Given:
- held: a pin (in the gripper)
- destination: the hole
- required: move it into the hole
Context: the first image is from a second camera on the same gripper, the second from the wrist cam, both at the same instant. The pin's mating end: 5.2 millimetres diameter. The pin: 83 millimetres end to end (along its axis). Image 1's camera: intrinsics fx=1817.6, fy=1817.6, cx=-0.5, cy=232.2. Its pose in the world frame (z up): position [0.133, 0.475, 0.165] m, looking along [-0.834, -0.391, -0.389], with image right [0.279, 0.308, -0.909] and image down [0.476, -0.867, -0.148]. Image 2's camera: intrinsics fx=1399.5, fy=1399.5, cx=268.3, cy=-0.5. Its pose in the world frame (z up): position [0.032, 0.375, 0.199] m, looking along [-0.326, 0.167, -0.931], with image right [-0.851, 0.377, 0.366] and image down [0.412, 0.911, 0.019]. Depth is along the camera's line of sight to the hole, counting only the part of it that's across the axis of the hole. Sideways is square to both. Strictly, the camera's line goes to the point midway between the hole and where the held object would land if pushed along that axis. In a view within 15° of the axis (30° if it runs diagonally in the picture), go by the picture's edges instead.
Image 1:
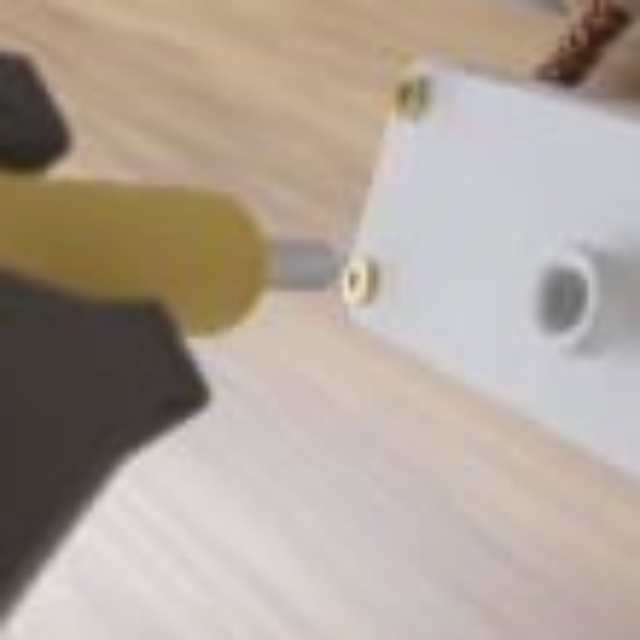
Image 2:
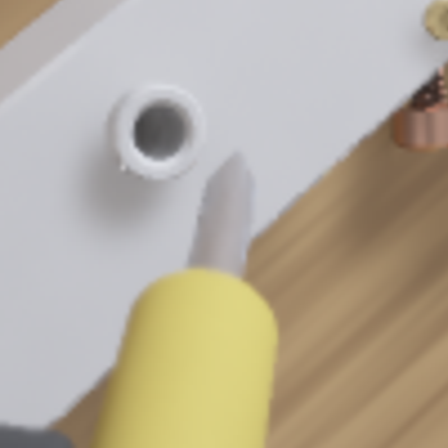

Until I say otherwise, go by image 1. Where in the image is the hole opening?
(560, 297)
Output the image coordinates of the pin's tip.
(345, 264)
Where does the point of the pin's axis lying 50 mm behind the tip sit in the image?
(82, 262)
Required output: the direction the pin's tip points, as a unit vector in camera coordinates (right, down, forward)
[0.56, 0.02, 0.83]
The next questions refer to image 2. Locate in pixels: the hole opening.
(161, 133)
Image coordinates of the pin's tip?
(238, 153)
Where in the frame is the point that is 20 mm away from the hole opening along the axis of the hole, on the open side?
(216, 153)
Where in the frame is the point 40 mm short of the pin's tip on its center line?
(187, 404)
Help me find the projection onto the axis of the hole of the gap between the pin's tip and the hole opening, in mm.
26.1 mm
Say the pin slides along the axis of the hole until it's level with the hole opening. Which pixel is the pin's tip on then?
(164, 126)
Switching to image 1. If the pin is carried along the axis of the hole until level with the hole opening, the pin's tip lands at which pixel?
(554, 299)
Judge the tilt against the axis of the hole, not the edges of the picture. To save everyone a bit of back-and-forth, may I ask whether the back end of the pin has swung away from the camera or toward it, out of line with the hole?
Toward
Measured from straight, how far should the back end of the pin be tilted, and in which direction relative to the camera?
33°, away from the camera
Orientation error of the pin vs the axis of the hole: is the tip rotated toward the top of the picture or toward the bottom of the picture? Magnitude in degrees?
Up, 4 degrees
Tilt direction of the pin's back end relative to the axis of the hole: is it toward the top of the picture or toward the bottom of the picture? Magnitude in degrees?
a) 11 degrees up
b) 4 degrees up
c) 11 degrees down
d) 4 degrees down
d
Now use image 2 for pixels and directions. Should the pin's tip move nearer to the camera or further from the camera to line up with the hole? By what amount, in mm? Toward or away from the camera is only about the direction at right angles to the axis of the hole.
0.0 mm
